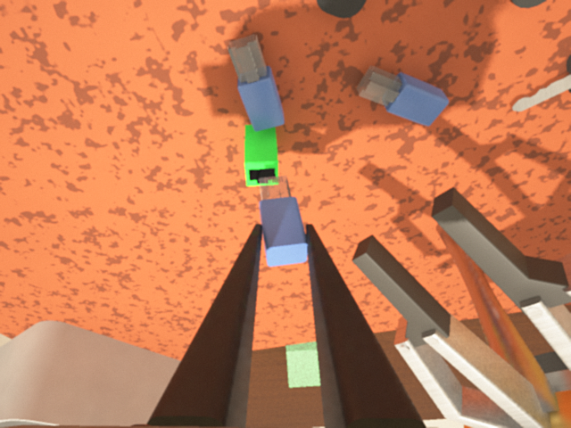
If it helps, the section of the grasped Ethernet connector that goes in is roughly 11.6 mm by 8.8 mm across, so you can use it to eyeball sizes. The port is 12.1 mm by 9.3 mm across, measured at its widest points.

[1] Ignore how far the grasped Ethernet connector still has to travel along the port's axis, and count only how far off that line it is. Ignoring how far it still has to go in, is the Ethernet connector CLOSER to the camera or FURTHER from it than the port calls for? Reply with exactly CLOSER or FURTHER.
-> CLOSER
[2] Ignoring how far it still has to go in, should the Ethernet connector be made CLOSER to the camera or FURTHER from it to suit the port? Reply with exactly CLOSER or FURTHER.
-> FURTHER
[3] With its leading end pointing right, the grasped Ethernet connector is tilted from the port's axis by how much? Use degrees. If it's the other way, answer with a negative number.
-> -5
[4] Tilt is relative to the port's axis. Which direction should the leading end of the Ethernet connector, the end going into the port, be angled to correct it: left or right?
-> right
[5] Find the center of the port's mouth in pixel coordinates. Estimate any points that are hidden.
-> (262,174)
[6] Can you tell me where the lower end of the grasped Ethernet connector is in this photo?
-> (273,182)
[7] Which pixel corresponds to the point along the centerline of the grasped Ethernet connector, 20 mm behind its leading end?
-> (279,217)
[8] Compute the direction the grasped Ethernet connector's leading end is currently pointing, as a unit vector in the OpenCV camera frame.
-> [-0.13, -0.73, 0.67]
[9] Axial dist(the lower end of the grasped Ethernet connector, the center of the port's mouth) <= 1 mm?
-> No
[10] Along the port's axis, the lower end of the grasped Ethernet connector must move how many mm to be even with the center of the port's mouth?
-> 9.5 mm
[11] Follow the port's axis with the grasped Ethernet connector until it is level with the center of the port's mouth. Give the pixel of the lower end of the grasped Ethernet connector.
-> (272,167)
